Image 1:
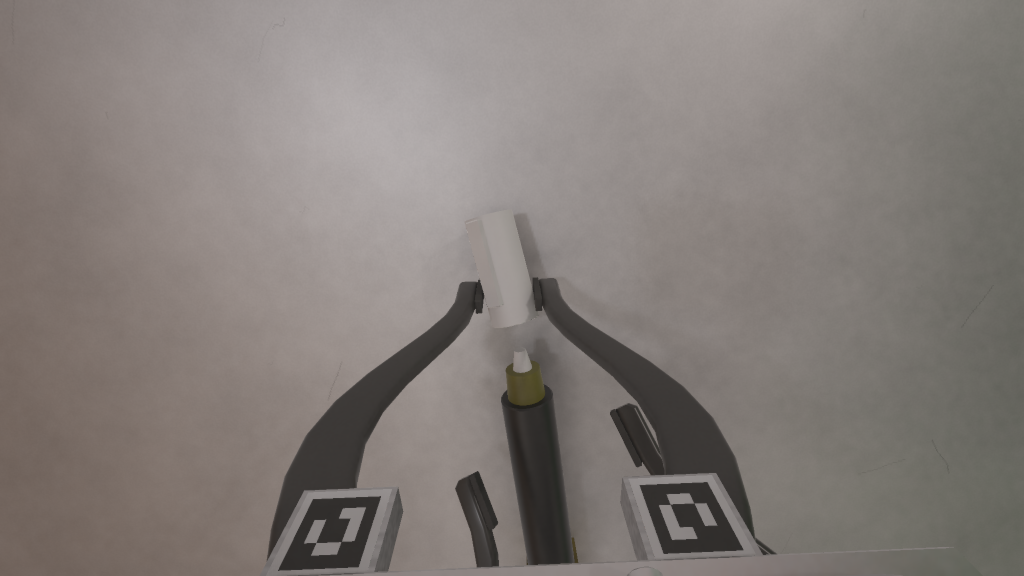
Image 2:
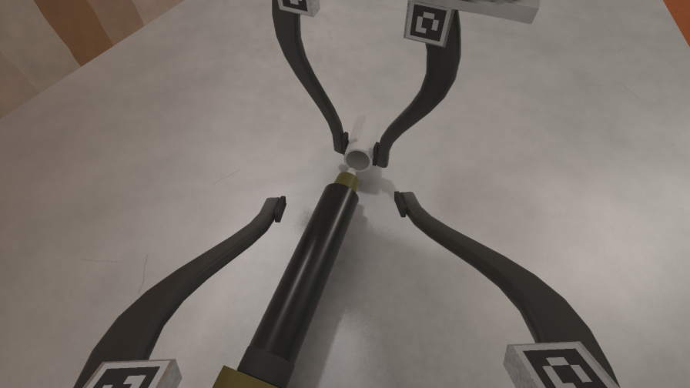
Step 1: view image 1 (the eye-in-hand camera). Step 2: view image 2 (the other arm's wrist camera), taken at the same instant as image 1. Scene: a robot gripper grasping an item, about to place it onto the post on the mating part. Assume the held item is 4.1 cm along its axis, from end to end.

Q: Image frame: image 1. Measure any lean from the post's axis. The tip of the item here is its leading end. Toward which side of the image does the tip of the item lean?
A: Right
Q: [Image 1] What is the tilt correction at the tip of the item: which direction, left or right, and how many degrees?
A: Left, 6°
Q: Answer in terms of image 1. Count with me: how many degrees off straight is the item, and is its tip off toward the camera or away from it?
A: 10 degrees, toward the camera.
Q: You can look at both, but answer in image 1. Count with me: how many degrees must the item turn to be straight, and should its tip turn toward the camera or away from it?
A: 10 degrees, away from the camera.
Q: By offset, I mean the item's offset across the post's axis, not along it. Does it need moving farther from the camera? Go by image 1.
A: No.
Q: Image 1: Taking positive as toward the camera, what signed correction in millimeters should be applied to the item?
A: +2.5 mm
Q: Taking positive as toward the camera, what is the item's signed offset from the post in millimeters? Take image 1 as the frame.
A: -2.5 mm
